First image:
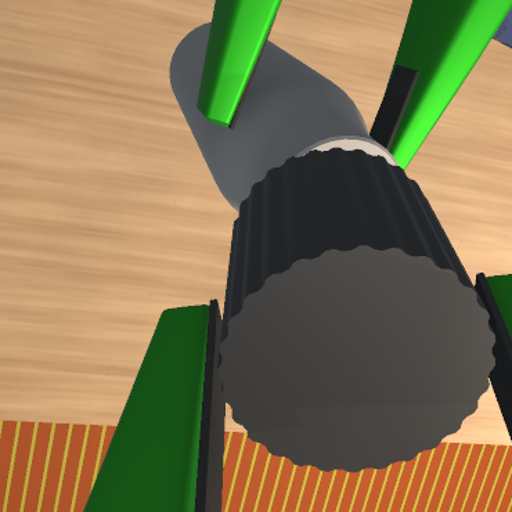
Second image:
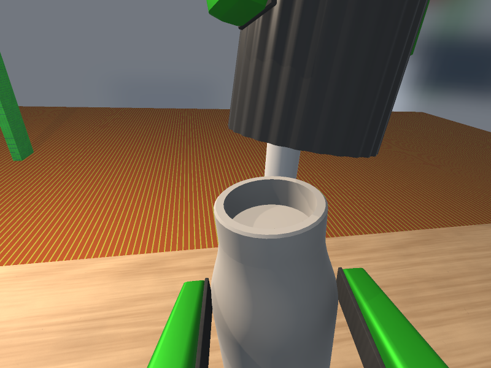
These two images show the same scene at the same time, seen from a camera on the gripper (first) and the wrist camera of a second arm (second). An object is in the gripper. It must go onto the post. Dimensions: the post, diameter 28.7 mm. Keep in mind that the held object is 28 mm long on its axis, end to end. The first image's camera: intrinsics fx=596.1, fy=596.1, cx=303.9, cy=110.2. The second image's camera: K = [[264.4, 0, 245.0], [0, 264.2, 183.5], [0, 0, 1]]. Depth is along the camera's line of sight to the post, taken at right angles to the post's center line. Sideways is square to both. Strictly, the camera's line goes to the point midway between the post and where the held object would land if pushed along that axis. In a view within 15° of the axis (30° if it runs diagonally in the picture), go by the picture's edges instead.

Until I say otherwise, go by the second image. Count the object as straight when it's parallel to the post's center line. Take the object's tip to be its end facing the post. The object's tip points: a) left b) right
a
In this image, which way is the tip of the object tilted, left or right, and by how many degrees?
Left, 12 degrees
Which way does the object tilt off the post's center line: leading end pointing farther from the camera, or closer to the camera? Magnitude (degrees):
closer, 10 deg
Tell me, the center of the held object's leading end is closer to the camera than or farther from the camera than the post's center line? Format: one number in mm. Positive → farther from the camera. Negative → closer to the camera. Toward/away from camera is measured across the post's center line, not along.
2.0
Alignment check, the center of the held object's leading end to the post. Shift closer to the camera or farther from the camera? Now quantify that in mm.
closer, 2.0 mm
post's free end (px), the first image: (339, 206)
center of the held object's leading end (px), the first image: (333, 241)
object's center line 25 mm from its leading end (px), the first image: (354, 347)
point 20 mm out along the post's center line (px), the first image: (385, 259)
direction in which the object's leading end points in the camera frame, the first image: [-0.05, -0.32, 0.94]
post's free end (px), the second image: (269, 200)
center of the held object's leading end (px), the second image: (299, 137)
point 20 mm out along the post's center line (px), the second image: (266, 122)
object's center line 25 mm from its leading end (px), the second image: (327, 12)
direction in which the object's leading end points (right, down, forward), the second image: [-0.15, 0.93, 0.33]
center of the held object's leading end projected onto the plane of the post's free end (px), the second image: (298, 196)
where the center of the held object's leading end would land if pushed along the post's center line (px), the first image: (303, 201)
